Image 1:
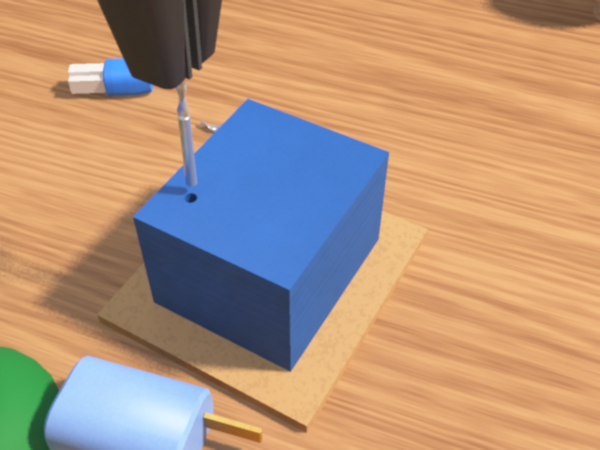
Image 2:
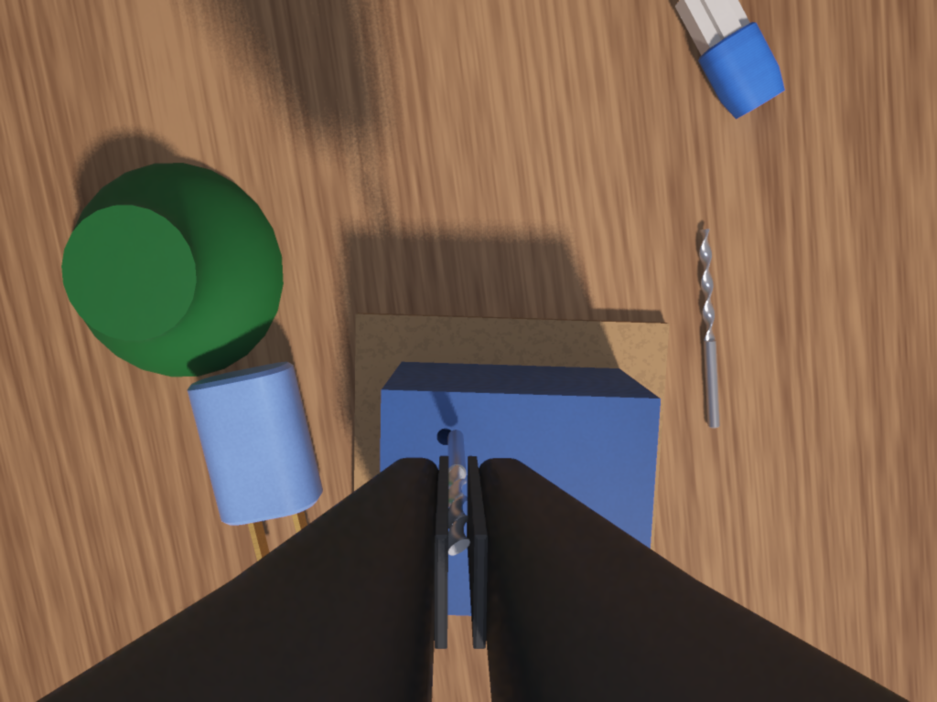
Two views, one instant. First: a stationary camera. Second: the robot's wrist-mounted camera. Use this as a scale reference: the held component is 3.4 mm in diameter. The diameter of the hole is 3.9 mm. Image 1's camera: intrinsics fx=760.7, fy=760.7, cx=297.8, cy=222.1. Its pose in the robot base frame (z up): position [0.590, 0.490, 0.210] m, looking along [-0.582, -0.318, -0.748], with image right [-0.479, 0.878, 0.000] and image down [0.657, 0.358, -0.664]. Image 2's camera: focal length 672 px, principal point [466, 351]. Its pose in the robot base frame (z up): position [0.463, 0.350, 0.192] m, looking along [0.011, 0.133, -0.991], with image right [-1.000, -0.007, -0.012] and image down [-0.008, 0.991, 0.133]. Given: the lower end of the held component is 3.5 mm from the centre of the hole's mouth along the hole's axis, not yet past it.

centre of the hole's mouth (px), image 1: [190, 198]
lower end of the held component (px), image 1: [191, 183]
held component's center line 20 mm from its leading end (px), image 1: [185, 131]
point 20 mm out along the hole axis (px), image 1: [183, 148]
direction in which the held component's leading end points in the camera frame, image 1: [-0.02, 0.68, 0.73]
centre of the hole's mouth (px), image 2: [445, 436]
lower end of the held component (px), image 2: [455, 436]
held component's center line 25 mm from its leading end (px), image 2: [456, 473]
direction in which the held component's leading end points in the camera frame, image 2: [-0.02, -0.14, 0.99]
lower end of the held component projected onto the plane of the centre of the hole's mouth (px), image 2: [456, 432]
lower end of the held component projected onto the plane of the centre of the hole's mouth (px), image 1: [192, 191]

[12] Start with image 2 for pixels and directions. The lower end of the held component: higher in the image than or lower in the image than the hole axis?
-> higher

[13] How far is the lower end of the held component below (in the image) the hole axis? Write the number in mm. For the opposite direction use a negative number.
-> -1

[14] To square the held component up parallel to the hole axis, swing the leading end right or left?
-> right
